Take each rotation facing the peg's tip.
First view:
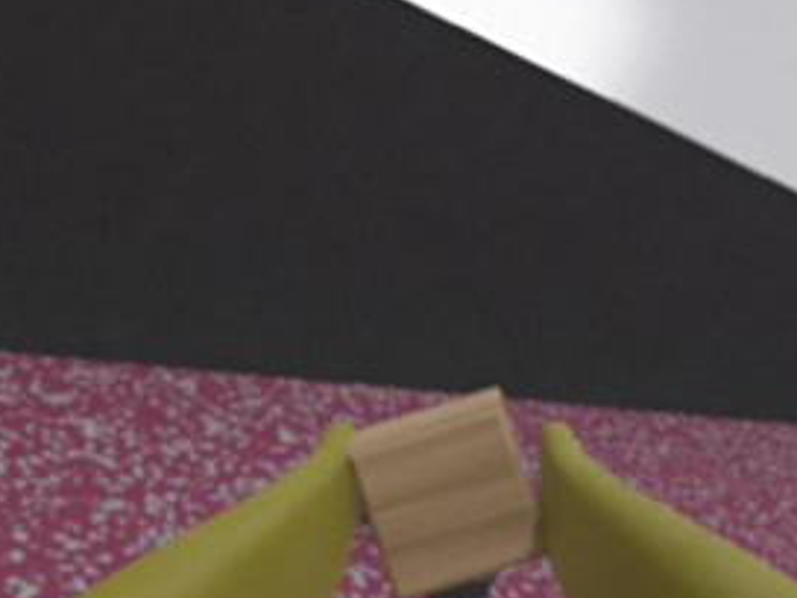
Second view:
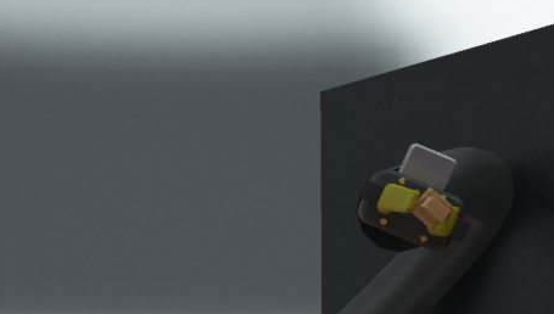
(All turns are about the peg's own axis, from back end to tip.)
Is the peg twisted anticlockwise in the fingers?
no
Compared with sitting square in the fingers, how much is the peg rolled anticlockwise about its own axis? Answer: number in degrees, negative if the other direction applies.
-18
